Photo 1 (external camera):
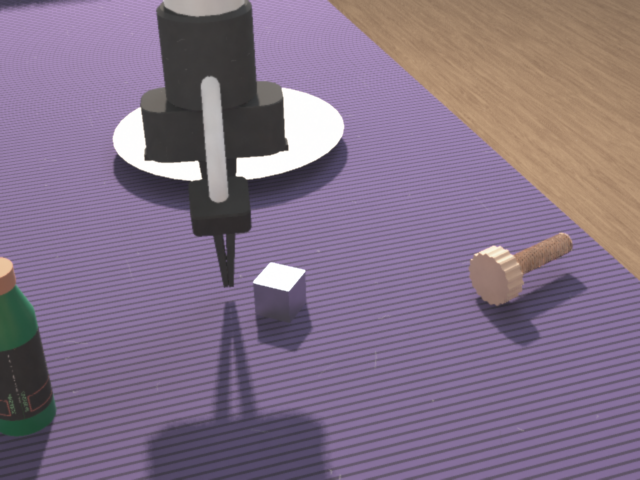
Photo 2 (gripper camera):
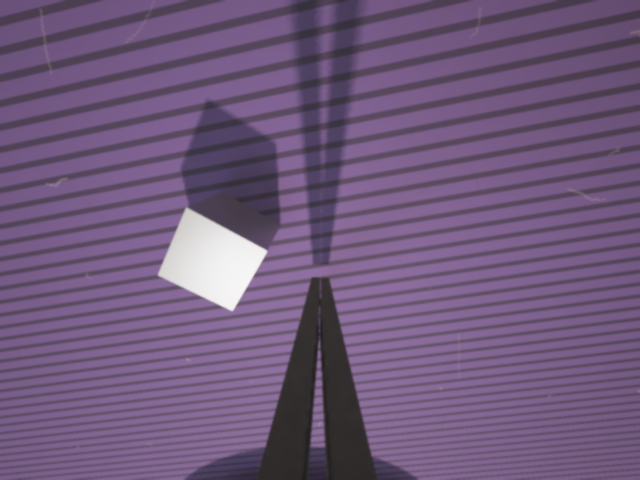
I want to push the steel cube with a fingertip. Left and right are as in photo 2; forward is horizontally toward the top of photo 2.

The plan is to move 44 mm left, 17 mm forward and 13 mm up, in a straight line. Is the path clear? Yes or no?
No
